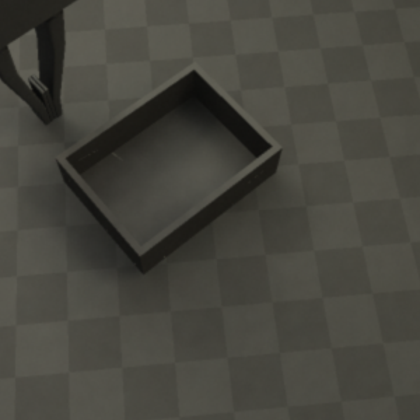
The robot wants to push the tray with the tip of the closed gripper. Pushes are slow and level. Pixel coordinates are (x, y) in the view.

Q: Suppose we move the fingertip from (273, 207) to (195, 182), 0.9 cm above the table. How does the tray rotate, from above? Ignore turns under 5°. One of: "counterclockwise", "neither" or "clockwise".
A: neither
